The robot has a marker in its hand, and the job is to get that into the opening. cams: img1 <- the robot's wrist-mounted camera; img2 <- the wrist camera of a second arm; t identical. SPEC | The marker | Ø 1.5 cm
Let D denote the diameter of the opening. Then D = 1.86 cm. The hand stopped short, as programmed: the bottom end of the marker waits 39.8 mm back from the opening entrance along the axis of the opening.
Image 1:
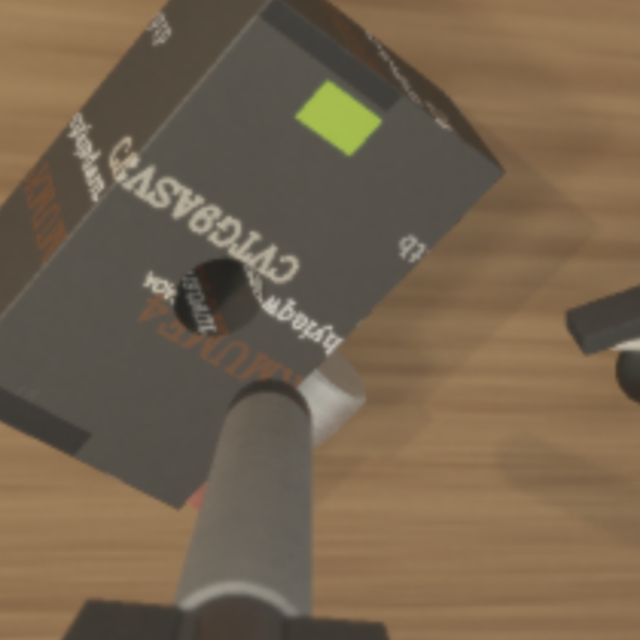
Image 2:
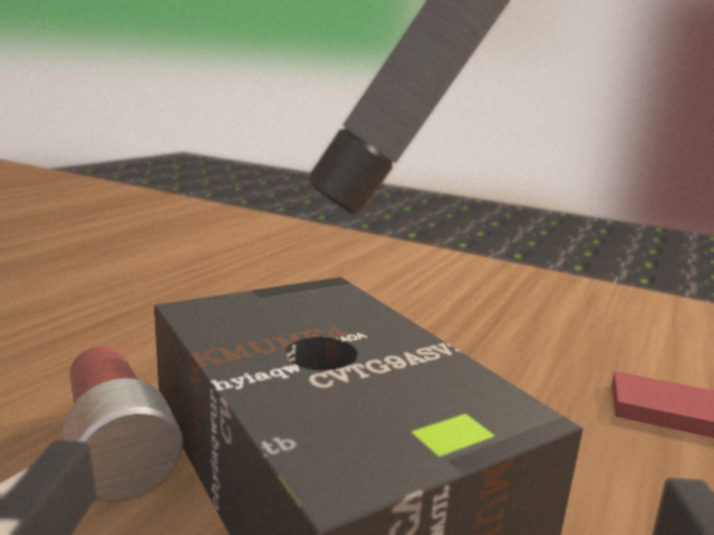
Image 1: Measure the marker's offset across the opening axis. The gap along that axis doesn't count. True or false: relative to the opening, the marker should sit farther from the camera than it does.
True

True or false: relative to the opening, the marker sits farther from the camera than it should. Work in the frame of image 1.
False

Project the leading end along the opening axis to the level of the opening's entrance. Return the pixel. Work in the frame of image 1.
[219, 293]

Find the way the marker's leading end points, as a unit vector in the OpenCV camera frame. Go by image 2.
[-0.57, 0.80, 0.17]

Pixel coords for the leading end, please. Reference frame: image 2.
[332, 198]

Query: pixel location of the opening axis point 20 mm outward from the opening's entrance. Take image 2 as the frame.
[324, 278]

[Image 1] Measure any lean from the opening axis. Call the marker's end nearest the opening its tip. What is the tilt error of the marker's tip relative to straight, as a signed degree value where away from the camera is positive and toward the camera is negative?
+31.8°

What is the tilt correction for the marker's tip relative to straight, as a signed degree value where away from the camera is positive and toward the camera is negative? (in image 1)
-31.8°

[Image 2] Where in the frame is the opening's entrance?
[321, 352]

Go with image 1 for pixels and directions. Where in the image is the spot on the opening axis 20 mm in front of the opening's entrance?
[242, 357]

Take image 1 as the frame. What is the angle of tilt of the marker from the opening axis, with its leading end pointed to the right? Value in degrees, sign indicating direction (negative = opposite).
+5.7

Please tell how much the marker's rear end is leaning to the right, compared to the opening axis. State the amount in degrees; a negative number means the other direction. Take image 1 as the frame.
-5.7

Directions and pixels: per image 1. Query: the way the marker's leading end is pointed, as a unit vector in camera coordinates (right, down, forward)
[0.08, -0.16, 0.98]

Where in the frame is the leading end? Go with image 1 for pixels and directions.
[269, 419]

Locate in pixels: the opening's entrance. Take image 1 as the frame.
[219, 297]

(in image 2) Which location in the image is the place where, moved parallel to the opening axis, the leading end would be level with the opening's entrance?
[324, 353]

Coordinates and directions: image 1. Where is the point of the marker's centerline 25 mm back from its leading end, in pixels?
[265, 450]

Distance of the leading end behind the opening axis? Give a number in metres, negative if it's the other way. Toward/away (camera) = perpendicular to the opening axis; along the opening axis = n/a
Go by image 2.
0.000
